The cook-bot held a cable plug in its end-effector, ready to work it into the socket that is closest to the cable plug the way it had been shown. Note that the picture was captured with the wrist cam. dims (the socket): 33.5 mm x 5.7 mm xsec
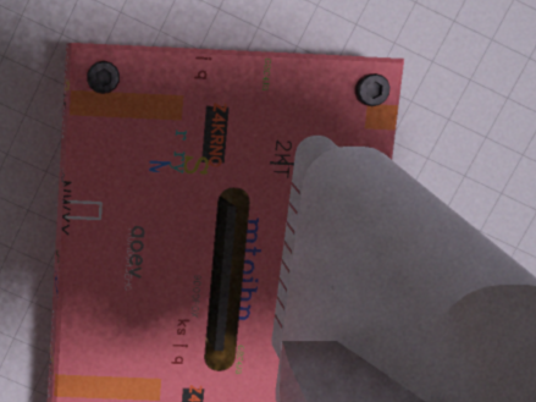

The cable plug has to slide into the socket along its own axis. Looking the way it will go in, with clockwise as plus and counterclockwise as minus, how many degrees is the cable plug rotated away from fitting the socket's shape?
-2°
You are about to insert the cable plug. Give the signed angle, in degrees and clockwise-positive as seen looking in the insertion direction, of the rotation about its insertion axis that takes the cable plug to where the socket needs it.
+2°
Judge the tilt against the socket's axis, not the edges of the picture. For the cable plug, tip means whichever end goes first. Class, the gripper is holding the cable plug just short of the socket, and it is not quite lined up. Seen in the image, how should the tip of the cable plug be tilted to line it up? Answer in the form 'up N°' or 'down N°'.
down 12°
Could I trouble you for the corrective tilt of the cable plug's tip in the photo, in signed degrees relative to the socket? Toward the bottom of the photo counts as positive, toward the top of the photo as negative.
+12°
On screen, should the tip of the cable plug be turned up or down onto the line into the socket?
down
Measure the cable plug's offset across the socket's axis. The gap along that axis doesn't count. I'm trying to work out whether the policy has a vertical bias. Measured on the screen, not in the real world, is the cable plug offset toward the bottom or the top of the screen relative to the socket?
Top
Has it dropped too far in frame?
No
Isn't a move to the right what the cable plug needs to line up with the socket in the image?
No
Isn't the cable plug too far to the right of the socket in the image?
Yes
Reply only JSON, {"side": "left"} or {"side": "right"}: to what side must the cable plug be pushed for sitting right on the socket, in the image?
{"side": "left"}
